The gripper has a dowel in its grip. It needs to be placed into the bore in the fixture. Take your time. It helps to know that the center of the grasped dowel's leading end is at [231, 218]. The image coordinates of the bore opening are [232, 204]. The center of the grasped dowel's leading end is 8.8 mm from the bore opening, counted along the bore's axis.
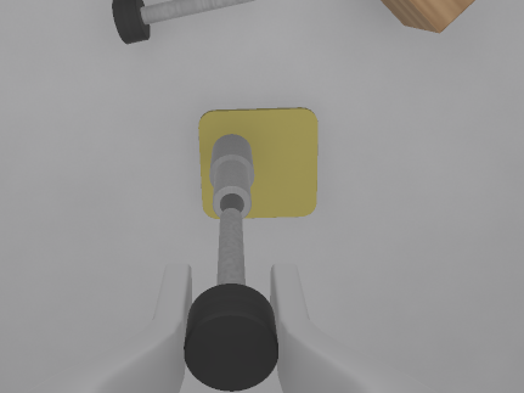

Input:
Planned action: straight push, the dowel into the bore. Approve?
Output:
Yes. It's lined up and straight, so slide it straight in.
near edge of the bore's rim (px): [232, 193]
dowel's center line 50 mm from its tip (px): [231, 352]
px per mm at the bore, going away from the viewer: 2.9
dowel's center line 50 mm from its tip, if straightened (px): [230, 354]
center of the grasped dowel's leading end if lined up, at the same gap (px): [232, 218]
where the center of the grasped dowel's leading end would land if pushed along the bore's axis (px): [231, 204]
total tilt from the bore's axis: 1°
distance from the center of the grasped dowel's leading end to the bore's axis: 0.4 mm
